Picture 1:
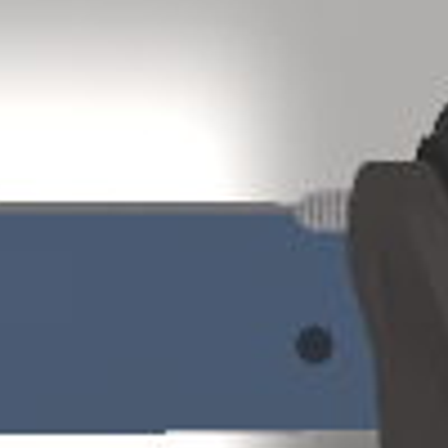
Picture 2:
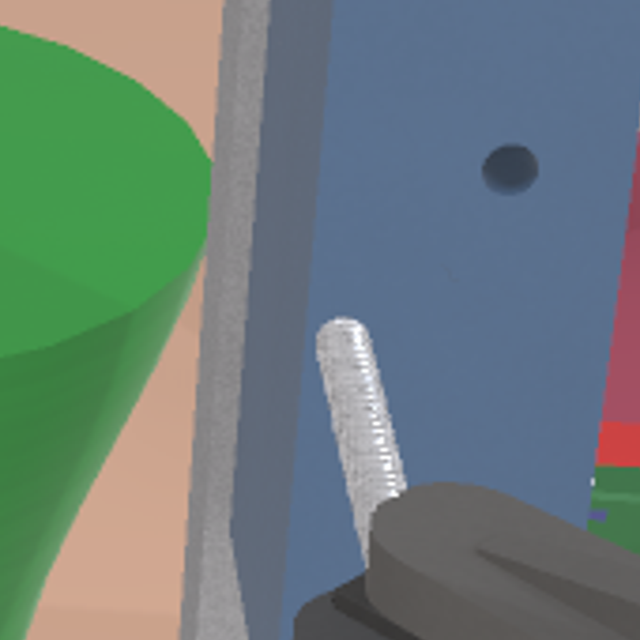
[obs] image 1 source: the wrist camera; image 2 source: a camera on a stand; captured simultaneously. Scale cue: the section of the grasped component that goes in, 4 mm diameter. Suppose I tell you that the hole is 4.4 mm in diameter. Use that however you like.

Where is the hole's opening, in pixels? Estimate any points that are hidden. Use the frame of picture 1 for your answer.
[314, 345]

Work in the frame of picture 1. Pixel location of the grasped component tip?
[313, 211]

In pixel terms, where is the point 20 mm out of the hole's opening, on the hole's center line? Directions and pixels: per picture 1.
[375, 355]

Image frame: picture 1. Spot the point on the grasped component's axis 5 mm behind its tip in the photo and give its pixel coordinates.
[329, 210]

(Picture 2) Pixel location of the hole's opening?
[510, 170]

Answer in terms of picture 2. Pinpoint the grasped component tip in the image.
[342, 339]

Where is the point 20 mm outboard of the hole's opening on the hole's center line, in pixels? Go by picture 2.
[553, 298]

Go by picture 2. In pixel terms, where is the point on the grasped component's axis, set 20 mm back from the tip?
[376, 485]

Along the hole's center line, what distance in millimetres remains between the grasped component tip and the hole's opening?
17 mm

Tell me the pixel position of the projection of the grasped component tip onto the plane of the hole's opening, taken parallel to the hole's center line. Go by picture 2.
[316, 231]

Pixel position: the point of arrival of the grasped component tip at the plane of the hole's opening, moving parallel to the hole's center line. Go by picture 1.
[268, 215]

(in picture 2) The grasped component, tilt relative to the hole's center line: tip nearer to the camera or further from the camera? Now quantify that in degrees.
0°

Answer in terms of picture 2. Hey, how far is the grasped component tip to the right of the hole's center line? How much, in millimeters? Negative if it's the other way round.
-15

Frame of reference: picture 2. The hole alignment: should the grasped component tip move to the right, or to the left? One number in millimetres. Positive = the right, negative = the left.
+15
